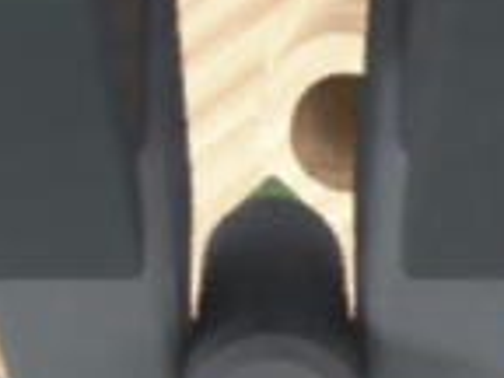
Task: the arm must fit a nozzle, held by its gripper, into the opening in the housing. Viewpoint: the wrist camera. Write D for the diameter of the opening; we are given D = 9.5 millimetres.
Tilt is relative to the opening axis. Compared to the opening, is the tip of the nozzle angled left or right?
Left.
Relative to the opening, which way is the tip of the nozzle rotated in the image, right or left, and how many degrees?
Left, 5.9 degrees
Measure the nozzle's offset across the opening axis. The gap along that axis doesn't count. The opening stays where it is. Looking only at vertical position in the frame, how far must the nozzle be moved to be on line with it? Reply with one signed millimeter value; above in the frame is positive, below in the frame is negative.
+2.0 mm
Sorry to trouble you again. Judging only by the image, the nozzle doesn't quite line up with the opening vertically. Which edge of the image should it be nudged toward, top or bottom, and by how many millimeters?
Top, 2.0 mm
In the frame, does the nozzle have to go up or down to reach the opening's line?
It has to go up in the frame.
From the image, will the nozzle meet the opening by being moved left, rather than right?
No
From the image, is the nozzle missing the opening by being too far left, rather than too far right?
Yes
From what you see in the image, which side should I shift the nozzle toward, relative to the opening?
The right
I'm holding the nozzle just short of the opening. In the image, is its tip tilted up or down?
Down
